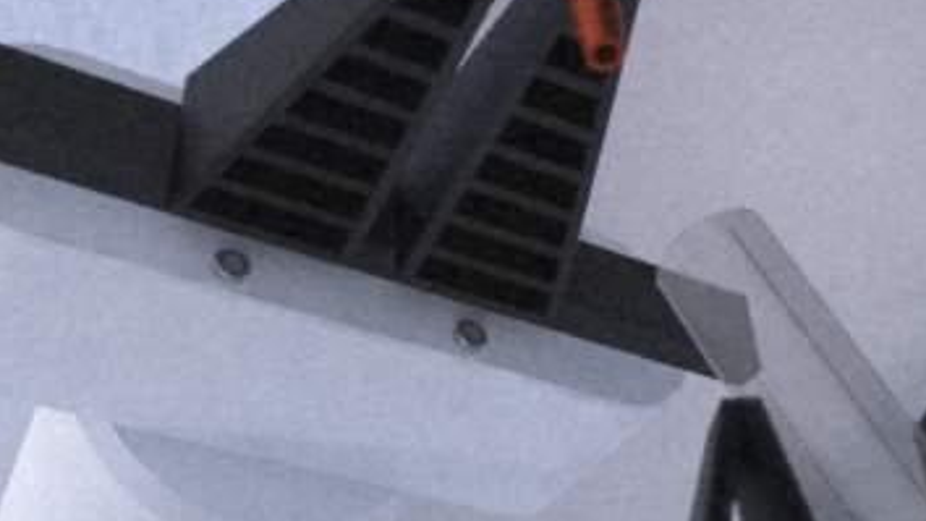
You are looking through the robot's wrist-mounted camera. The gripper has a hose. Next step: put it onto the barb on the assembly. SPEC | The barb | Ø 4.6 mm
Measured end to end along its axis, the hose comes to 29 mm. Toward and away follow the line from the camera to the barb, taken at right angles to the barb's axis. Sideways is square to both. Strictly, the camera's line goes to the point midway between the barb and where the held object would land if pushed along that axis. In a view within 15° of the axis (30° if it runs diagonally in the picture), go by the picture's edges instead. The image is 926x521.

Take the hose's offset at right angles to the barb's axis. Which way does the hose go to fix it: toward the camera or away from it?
Toward the camera, 8 mm.
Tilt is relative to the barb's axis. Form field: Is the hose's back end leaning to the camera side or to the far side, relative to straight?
The back end leans 9° to the far side.
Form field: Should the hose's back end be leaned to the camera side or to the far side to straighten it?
The back end should be leaned 9° to the camera side.
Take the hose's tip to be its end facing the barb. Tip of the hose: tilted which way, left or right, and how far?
16° to the left
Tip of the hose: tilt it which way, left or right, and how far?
16° to the right
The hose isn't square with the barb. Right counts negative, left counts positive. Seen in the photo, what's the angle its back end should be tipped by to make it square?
16°
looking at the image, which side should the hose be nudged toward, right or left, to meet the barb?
left
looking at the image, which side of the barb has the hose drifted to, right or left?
right
